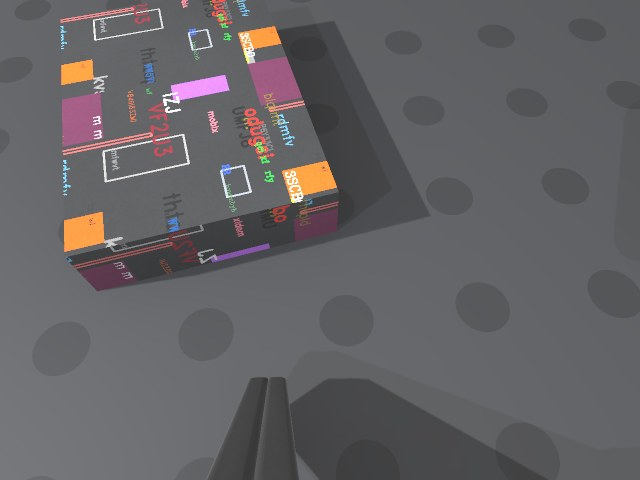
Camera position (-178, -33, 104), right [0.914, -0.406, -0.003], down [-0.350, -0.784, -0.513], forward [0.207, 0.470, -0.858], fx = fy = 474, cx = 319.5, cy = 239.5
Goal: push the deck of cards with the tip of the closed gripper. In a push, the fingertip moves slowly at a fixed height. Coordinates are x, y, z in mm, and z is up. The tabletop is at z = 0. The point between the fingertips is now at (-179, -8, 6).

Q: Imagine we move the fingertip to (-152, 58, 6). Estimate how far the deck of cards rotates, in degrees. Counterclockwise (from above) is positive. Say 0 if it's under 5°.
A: 24

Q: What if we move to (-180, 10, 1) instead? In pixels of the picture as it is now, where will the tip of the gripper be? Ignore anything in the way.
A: (237, 329)

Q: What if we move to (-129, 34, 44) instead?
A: (409, 44)
